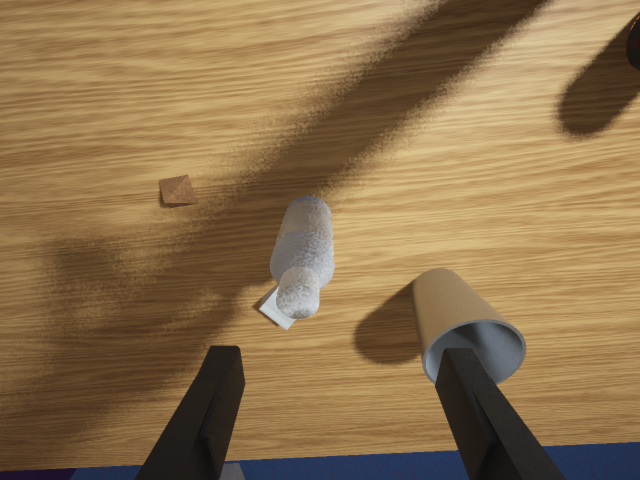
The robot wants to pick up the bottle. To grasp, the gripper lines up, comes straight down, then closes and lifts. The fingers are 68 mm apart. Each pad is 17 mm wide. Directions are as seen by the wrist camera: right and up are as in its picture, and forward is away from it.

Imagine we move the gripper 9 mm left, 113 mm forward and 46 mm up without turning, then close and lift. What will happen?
A finger catches its edge, and pushes it aside.

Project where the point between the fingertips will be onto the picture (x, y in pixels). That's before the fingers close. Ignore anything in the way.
(317, 238)

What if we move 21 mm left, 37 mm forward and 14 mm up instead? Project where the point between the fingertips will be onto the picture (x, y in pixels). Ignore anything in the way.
(290, 305)

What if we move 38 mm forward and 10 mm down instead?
(335, 353)

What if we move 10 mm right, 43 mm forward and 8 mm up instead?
(354, 313)

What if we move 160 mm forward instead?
(328, 290)

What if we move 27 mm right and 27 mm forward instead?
(398, 340)

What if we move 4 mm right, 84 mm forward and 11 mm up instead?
(337, 293)
